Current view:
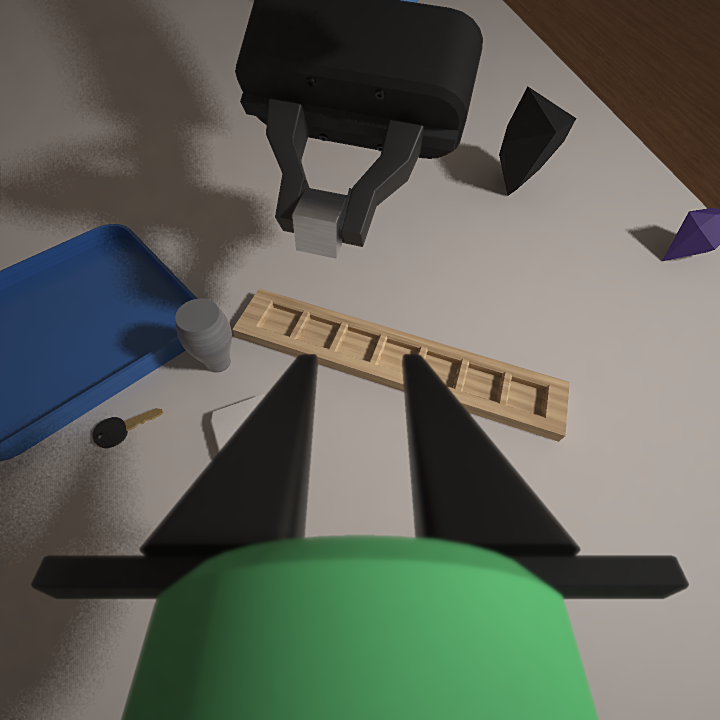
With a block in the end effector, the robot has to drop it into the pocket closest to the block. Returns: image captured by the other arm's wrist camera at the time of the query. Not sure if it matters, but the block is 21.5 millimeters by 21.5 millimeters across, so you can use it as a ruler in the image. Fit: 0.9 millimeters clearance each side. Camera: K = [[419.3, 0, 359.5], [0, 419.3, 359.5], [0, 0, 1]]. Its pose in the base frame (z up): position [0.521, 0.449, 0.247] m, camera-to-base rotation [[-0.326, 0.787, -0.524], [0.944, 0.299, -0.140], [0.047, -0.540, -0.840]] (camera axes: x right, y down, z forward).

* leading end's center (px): (321,241)
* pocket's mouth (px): (318,330)
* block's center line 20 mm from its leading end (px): (320,209)
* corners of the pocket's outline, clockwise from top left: (309,313), (340,322), (328,347), (296,337)
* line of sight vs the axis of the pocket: 37°
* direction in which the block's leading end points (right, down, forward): [-0.05, 0.54, 0.84]
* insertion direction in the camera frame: [-0.05, 0.54, 0.84]
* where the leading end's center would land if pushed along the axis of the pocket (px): (325,335)

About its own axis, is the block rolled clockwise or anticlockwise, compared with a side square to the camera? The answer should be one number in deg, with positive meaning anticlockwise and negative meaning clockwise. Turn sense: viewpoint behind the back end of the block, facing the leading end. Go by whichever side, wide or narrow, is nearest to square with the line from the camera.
-18

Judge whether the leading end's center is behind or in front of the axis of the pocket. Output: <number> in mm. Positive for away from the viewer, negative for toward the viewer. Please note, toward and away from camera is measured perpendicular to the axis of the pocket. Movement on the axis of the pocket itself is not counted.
-4.7

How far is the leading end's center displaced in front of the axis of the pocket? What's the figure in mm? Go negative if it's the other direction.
4.7

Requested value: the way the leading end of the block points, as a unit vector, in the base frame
[0.00, 0.00, -1.00]

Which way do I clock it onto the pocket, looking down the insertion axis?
Clockwise

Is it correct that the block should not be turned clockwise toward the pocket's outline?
No

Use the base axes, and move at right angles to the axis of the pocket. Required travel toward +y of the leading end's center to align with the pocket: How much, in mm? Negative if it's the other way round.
-6.1

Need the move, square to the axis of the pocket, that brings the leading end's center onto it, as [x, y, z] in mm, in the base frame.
[-2.4, -6.1, 0.0]

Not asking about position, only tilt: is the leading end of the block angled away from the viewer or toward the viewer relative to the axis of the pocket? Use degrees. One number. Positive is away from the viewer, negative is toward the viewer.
0
